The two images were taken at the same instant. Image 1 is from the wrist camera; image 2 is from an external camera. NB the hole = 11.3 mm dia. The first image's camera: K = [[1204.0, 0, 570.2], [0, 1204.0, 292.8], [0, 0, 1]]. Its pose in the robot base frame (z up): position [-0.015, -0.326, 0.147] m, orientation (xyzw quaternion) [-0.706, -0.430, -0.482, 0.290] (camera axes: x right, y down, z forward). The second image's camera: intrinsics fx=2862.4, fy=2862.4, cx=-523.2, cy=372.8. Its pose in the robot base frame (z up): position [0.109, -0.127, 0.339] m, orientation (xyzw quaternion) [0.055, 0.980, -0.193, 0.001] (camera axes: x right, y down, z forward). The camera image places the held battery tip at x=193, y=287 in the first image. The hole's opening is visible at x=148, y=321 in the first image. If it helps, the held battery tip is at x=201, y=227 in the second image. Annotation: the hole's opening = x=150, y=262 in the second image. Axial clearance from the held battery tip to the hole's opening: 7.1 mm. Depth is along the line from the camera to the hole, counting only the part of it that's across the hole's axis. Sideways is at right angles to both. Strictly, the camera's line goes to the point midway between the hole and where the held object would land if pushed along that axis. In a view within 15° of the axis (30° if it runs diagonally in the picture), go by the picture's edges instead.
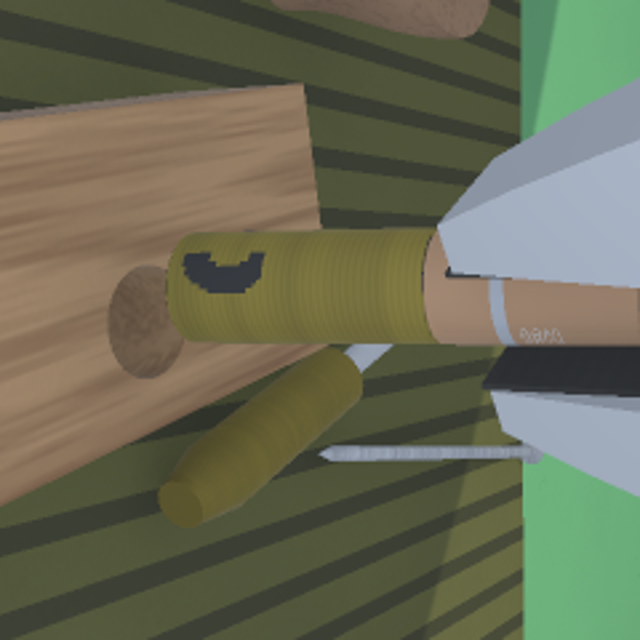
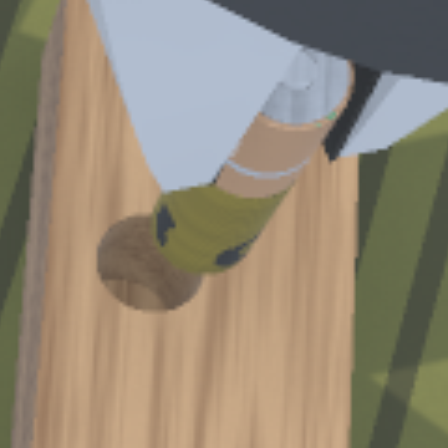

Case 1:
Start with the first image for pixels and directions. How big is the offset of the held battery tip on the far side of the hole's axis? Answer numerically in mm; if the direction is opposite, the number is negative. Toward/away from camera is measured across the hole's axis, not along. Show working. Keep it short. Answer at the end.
The first image: tip at x=193, y=287, hole at x=148, y=321
The second image: tip at x=201, y=227, hole at x=150, y=262
Let g be the gap along the axis, d the offset away from the first image's camera, and s the offset downward in the first image
s ≈ -3.3 mm
In the first image it looks 3.9 mm out along the axis: 0.76 g + 0.65 d + 0.01 s = 3.9
In the second image it looks 5.4 mm out along the axis: 0.45 g - 0.89 d - 0.08 s = 5.4
Solving: g = 7.1 mm, d = -2.2 mm
So: -2.2
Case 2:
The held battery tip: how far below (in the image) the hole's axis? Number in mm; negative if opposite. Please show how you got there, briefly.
Tip at x=193, y=287, hole at x=148, y=321
Gap along the axis ≈ 7.1 mm
Pushed straight in, it lands at x=133, y=287
Its miss has a component of 34.2 px toward the top of the picture
Scale that way ≈ 10.24 px/mm
Offset = 34.2 / 10.24 = 3.3 mm
So: -3.3
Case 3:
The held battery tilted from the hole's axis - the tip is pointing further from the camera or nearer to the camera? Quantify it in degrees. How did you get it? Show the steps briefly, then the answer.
If it were straight, the held battery would be seen about 51° from end-on
It's seen about 59° from end-on
Its back end leans 59 - 51 = 8° further from the camera, so its tip points nearer to the camera
So: Nearer, 8 degrees
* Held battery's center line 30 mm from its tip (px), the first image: x=496, y=285
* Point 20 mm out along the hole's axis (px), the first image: x=322, y=325
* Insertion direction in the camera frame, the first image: [-0.93, -0.01, 0.37]
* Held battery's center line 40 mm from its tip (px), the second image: x=284, y=88
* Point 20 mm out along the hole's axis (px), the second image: x=190, y=178
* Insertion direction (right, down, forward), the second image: [0.02, 0.38, 0.93]
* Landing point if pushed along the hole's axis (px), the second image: x=187, y=256
